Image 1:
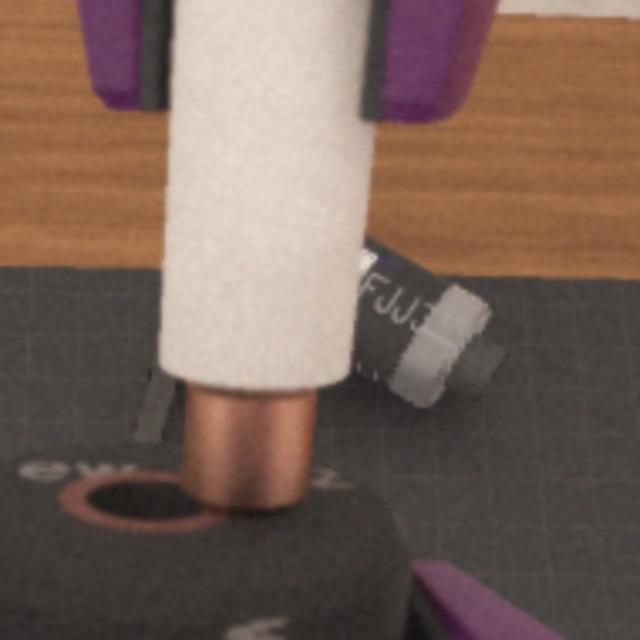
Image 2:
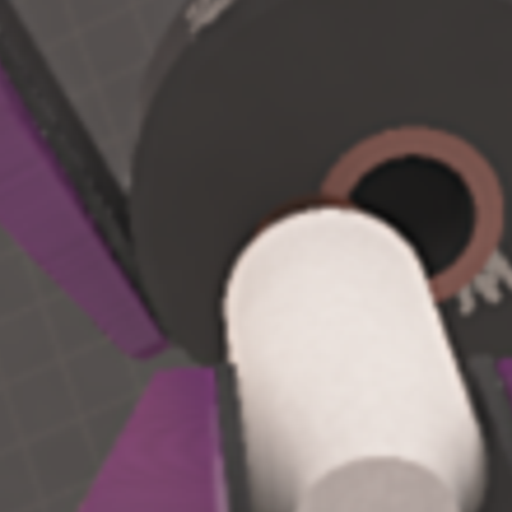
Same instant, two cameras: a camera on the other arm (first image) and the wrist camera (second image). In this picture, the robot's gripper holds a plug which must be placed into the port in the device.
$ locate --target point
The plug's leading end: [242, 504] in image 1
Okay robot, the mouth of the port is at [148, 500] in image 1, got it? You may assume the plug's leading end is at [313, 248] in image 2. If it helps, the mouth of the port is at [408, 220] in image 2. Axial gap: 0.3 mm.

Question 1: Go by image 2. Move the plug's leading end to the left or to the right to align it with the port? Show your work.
Leading end at [313, 248], port at [408, 220]
Gap along the axis ≈ 0.3 mm
Pushed straight in, it lands at [313, 247]
Its miss has a component of 99.0 px to the left
Scale that way ≈ 10.44 px/mm
Offset = 99.0 / 10.44 = 9.5 mm
So: right
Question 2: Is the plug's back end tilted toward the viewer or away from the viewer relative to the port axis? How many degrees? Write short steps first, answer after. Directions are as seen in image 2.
If it were straight, the plug would be seen about 22° from end-on
It's seen about 22° from end-on
Its back end leans 22 - 22 = 0°
So: 0°
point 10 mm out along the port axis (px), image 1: [153, 403]
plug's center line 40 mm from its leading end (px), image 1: [276, 67]
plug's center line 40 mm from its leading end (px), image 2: [356, 439]
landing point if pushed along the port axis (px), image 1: [242, 507]
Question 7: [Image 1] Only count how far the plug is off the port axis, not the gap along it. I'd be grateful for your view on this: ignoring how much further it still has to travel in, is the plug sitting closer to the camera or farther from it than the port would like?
closer
